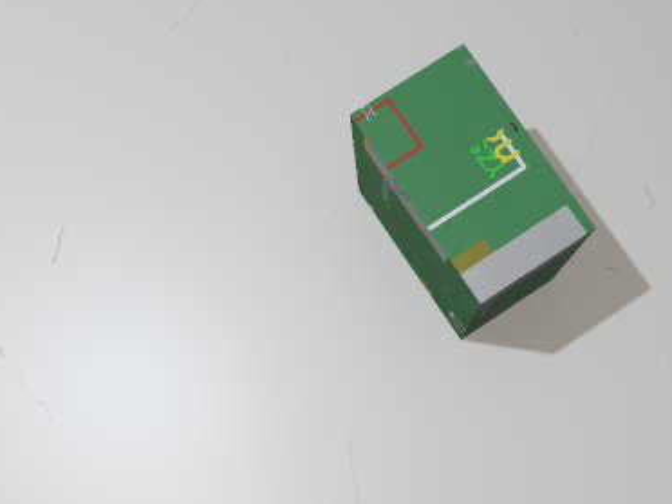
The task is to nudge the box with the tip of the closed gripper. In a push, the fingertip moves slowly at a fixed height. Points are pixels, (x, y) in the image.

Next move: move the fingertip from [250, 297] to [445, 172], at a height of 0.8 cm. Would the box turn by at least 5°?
Yes
